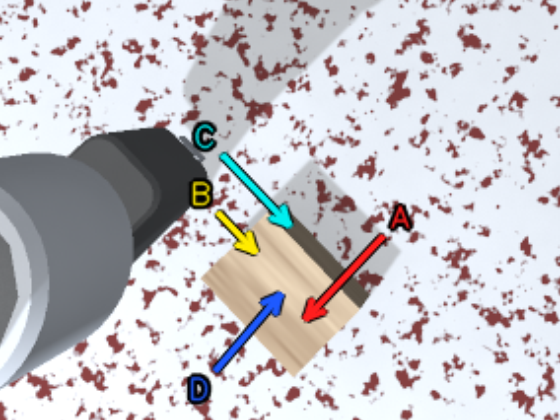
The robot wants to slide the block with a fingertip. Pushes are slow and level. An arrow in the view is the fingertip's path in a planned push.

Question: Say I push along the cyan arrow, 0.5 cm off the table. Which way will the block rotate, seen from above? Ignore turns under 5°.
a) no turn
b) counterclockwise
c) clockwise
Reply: c
